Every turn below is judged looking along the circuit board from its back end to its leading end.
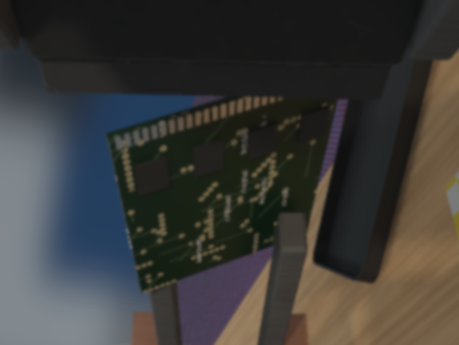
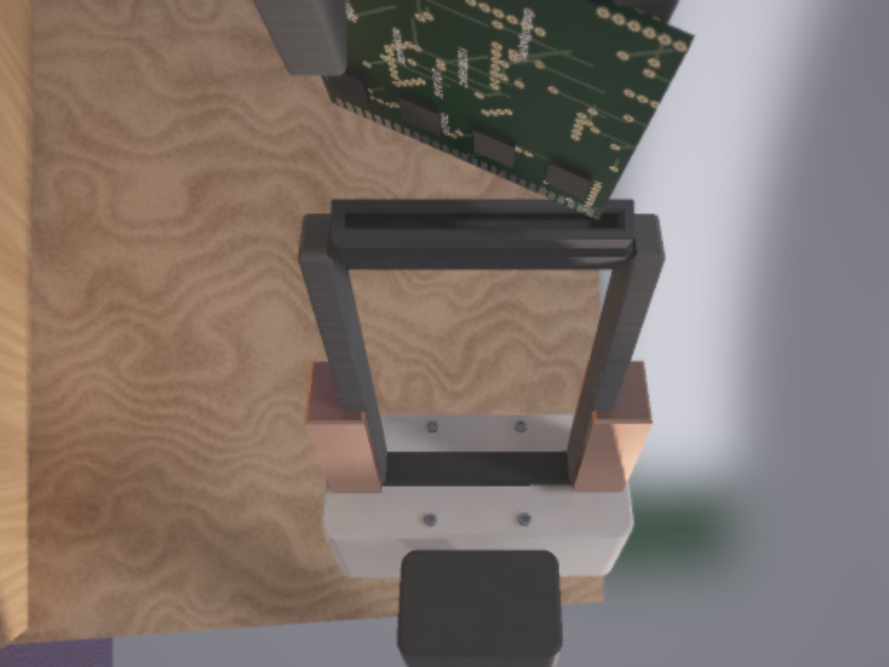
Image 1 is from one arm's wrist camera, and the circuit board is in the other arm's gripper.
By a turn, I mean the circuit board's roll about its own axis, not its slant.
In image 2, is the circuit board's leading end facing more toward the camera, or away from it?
Away
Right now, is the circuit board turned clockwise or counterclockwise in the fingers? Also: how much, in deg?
24° clockwise
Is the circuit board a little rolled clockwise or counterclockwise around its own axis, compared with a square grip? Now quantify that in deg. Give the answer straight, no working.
24° clockwise
